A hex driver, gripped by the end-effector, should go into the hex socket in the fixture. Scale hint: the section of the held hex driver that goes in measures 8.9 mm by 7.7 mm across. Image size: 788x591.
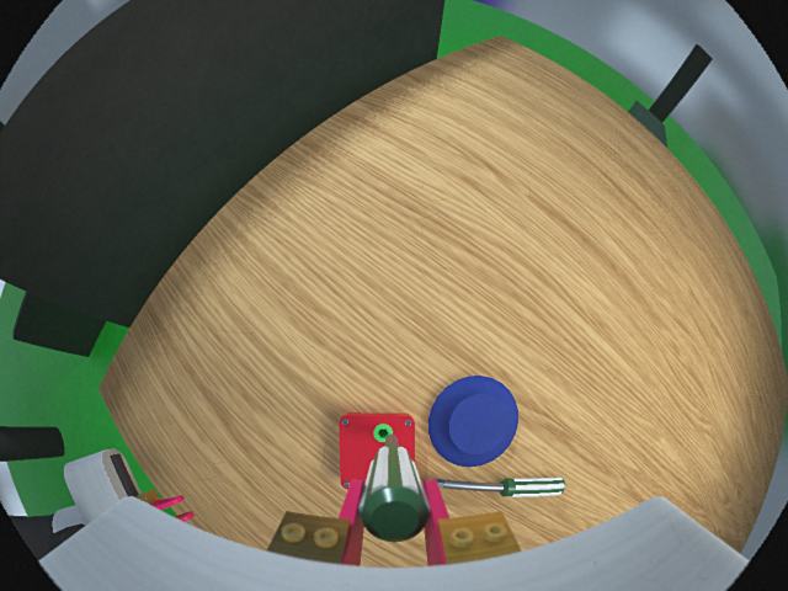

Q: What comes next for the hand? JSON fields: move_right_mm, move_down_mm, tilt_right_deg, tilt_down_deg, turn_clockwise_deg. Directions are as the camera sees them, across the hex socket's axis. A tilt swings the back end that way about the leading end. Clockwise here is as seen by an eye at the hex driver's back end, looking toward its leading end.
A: {"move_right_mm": -6.7, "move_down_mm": -0.5, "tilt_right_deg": 0, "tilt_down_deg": 3, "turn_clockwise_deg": -9}

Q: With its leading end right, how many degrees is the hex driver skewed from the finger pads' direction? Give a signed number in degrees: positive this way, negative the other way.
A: -1

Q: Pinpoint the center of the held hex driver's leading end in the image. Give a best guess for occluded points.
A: [391, 438]

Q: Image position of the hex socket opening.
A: [383, 433]

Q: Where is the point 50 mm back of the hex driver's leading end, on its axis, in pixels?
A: [392, 452]

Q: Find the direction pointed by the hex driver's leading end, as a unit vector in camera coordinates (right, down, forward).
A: [-0.02, 0.34, 0.94]

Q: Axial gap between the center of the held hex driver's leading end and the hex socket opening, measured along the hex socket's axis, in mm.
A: Unclear from nearly end-on: roughly 6 to 31 mm. A look from the side would settle it.

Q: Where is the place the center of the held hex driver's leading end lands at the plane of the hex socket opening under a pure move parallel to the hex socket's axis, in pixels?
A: [391, 434]

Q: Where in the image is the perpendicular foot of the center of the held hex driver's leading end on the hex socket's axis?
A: [382, 438]
